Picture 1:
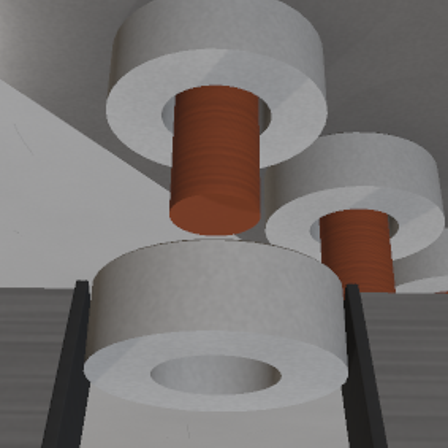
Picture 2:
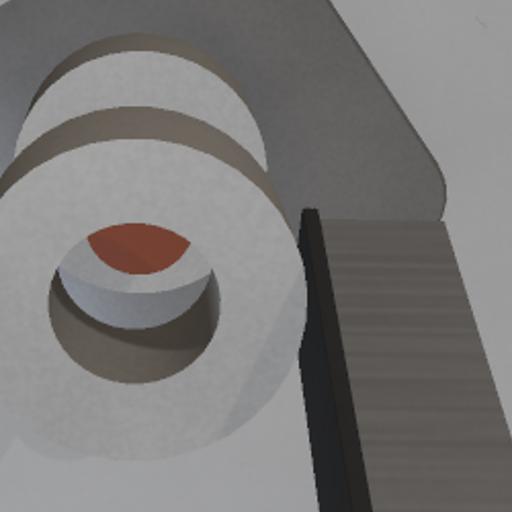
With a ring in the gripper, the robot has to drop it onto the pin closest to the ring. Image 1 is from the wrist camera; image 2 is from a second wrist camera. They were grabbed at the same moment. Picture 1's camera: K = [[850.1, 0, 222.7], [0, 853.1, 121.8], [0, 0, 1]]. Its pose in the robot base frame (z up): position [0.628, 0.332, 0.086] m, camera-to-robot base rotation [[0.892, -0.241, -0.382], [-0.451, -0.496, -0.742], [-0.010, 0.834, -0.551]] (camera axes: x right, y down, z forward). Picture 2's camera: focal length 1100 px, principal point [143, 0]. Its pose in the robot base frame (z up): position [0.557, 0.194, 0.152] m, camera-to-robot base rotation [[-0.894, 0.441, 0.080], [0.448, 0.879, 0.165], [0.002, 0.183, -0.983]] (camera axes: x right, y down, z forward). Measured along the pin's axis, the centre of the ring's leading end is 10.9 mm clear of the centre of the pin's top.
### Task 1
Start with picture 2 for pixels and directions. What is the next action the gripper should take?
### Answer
It's lined up and straight, so push it straight on.

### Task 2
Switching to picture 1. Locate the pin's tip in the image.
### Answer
[214, 216]

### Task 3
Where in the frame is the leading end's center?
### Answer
[217, 292]

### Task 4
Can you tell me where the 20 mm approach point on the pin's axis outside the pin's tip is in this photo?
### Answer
[212, 358]

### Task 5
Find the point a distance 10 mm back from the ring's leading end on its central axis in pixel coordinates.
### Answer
[216, 367]

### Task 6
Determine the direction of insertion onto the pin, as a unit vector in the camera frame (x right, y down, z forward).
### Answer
[0.01, -0.83, 0.55]

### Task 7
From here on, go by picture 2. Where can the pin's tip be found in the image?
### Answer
[139, 223]

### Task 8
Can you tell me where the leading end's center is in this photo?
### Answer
[134, 256]

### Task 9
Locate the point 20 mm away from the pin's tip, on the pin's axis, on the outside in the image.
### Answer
[139, 301]

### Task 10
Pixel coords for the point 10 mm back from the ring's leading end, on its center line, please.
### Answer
[134, 299]

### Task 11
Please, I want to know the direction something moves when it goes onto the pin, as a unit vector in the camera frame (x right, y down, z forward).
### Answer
[0.00, -0.18, 0.98]

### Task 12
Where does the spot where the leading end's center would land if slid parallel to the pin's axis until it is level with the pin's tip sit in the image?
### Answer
[135, 217]

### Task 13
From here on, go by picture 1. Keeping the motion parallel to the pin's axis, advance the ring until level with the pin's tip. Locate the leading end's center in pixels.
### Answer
[218, 218]

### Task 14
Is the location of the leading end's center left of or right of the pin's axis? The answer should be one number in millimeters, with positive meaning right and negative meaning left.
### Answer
0.5
